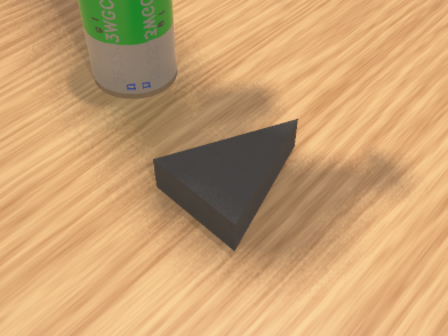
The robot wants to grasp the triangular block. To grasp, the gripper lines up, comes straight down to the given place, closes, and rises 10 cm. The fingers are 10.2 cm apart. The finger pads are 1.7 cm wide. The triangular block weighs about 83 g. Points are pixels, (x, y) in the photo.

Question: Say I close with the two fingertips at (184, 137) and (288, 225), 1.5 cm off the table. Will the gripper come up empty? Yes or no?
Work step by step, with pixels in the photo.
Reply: Way in: clear.
The fingers overlap it by 1.1 cm from their tips.
Width at the pads: 5.5 cm
Once gripped, the pads press on it about 20° from head-on.
Weight: about 83 g
Center of mass: (230, 178), 0.0 cm horizontally from the middle of where it's gripped
The pads can hold that.
Answer: No
